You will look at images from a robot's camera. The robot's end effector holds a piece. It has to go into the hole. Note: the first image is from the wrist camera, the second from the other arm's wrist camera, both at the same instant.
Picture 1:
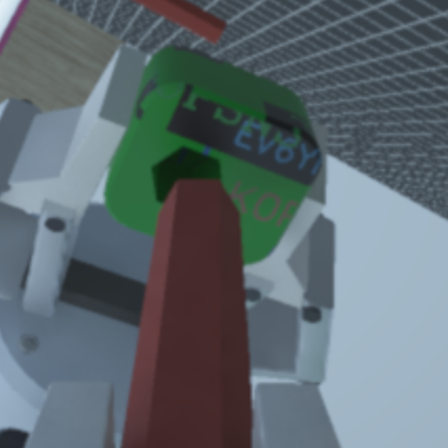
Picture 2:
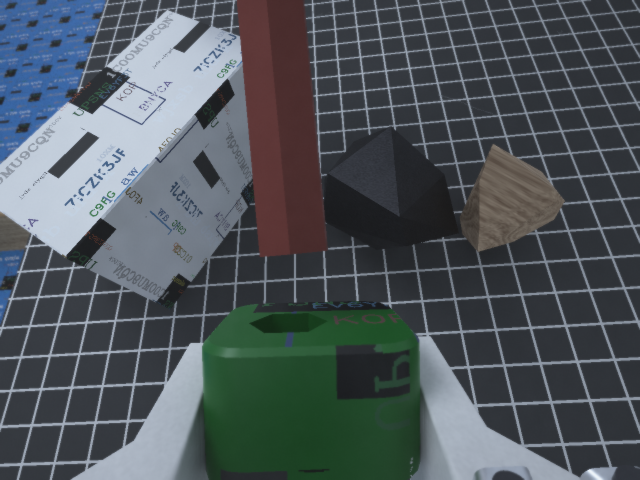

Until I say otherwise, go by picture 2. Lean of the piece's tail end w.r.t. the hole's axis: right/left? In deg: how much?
Left, 4 deg
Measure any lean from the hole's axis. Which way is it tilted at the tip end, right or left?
right
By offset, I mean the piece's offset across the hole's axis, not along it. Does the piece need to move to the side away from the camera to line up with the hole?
No
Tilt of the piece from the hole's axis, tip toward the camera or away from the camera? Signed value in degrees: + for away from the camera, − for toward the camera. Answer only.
-4
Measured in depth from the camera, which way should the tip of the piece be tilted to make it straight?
Away from the camera
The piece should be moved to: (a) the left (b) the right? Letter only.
a
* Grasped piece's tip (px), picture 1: [199, 212]
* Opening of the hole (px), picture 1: [187, 180]
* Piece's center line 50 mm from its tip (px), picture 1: [189, 410]
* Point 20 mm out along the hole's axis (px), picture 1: [188, 240]
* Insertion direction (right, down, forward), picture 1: [0.00, -0.45, 0.89]
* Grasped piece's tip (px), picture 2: [295, 253]
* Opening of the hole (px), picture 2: [288, 322]
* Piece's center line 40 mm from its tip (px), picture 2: [276, 44]
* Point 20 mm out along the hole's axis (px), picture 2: [286, 213]
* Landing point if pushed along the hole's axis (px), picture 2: [296, 319]
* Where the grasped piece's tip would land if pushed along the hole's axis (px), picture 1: [198, 177]
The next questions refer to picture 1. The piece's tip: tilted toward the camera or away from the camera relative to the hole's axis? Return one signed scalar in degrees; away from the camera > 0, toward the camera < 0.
+6
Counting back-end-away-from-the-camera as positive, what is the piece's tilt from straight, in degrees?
-6 degrees
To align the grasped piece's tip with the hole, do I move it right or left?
Left
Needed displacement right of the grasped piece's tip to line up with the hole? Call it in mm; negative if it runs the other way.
-1.9
